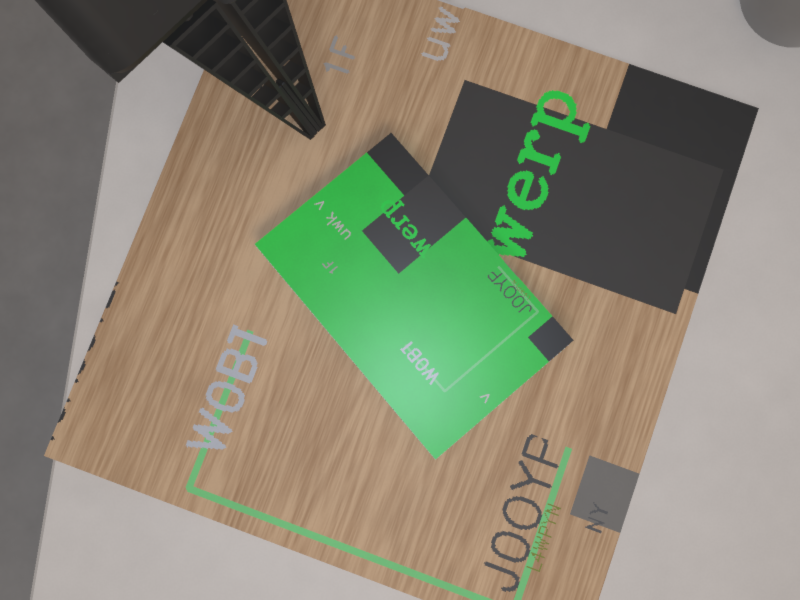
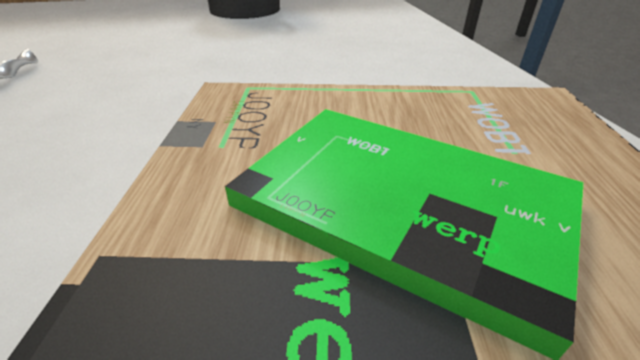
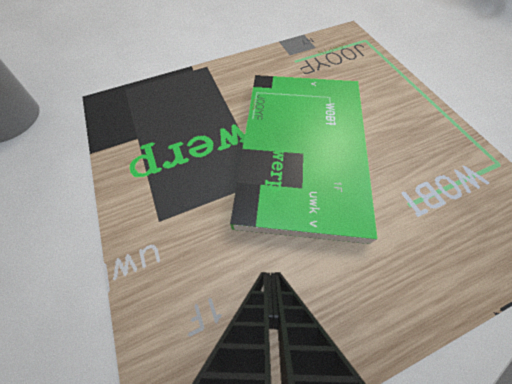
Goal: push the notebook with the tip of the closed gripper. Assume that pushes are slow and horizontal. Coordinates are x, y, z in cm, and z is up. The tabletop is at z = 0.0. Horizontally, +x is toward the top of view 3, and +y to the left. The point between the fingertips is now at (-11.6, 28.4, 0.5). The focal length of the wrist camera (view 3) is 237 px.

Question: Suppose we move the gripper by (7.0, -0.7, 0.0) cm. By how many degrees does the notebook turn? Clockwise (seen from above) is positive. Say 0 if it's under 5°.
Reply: 6
